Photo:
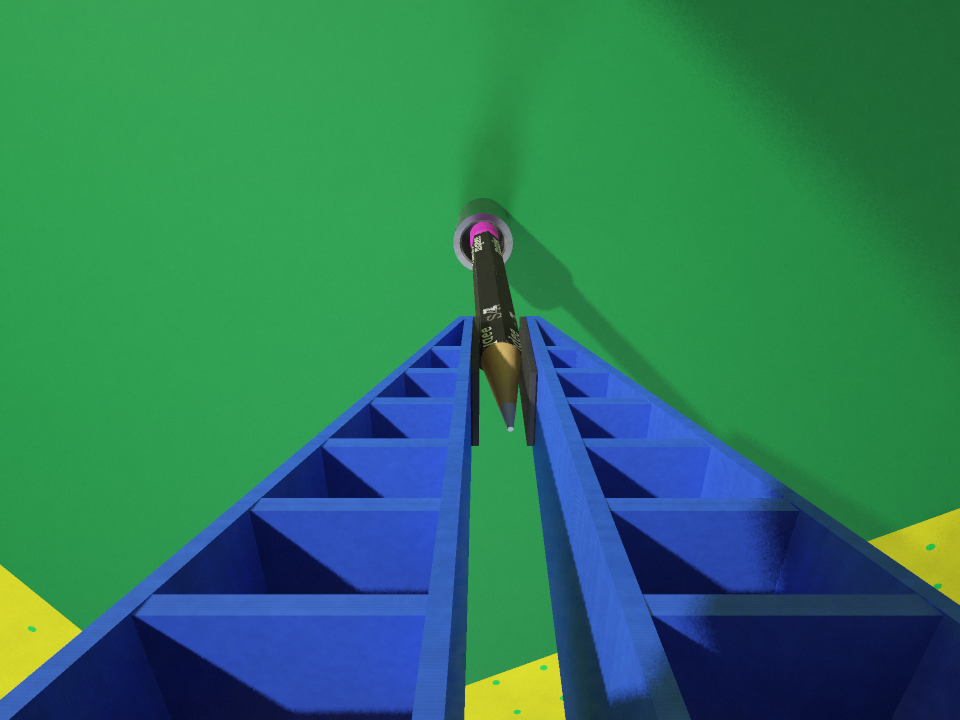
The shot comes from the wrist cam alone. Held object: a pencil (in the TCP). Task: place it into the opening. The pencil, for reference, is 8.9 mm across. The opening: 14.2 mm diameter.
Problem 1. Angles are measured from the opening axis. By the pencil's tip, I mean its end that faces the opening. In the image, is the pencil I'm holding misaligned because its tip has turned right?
No
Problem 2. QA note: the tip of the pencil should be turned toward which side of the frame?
Right
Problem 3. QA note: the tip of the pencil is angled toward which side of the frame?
Left
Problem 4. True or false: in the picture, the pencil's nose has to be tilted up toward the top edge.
False
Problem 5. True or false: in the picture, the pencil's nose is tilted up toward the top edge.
True
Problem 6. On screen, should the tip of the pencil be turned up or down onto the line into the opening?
down
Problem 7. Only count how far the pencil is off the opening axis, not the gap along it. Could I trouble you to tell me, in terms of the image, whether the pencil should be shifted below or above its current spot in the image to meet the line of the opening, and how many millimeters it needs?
Below, 3.6 mm
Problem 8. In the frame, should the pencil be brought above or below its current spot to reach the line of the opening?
Below
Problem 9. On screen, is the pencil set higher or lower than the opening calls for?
higher
